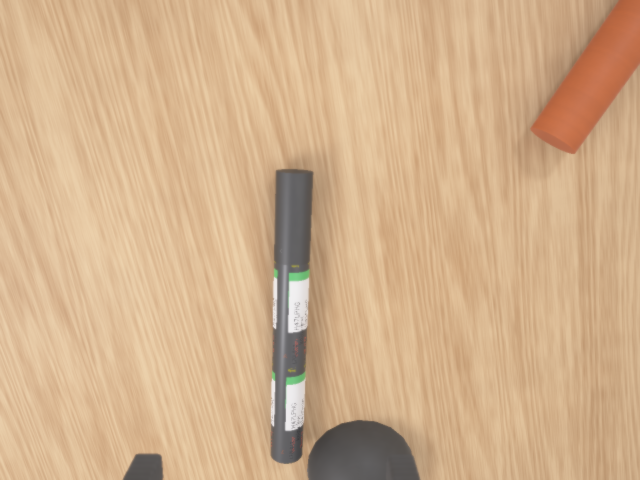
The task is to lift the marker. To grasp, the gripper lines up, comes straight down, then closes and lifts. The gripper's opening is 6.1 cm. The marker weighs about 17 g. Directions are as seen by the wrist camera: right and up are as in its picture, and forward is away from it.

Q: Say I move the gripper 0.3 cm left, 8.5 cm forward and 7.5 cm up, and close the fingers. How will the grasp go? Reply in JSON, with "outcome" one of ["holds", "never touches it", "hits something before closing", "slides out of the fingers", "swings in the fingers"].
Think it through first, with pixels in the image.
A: Open fingertips: [215, 209] and [353, 210]
Their height above the table: 0.7 cm
Way in: clear.
The fingers overlap it by 0.9 cm from their tips.
Width at the pads: 1.5 cm
Once gripped, the pads press on it head-on.
Weight: about 17 g
Center of mass: [290, 321], 5.2 cm horizontally from the middle of where it's gripped
The pads can hold that.
Answer: {"outcome": "holds"}

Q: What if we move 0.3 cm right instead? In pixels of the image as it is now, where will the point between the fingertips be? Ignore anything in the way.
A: [284, 466]

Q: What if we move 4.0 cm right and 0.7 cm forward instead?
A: [416, 456]
